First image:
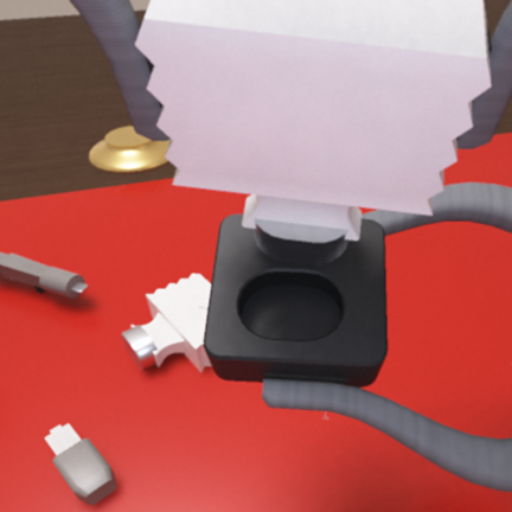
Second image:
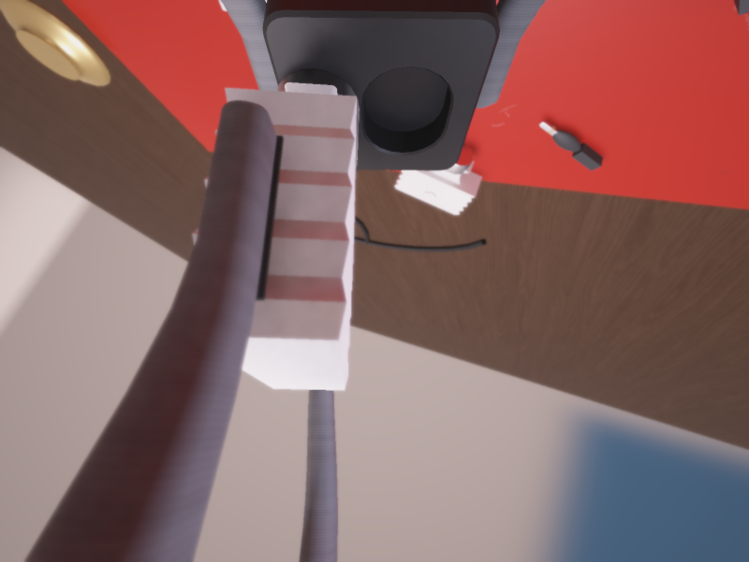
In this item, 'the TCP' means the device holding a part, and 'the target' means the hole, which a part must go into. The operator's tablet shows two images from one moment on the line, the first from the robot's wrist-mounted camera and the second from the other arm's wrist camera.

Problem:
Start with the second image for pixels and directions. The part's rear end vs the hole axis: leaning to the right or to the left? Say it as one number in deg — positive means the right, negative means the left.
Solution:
0

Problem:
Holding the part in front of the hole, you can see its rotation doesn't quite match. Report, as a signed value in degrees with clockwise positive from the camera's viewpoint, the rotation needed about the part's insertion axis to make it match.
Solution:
-3 degrees

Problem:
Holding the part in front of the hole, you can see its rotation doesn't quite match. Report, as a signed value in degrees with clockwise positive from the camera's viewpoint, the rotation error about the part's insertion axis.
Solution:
+3 degrees

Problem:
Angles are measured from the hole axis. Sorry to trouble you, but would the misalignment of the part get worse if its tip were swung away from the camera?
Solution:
Yes

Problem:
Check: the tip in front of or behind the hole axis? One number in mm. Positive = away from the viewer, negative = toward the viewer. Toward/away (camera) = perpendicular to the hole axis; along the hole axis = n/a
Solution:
-0.5

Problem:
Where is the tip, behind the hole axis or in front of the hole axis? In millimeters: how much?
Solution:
In front, 0.5 mm

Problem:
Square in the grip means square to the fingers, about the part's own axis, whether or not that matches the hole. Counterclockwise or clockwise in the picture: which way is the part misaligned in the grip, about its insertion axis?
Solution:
clockwise

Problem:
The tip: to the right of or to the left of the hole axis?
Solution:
Left

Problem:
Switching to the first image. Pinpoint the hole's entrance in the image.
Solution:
(290, 303)

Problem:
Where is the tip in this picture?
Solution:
(300, 236)

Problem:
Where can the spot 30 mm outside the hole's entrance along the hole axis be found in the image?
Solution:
(289, 228)

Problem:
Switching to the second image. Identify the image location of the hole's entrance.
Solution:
(405, 117)

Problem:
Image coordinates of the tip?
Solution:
(319, 114)

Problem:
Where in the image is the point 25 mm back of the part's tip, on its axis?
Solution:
(310, 206)

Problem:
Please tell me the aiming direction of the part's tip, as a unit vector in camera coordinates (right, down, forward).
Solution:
[0.02, -0.93, 0.37]

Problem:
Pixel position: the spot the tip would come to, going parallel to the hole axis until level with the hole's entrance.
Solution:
(319, 111)

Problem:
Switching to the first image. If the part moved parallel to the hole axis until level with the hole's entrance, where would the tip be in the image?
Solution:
(300, 238)

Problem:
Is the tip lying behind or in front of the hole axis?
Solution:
Behind

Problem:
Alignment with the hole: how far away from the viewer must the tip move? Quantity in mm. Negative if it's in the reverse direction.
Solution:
-20.2
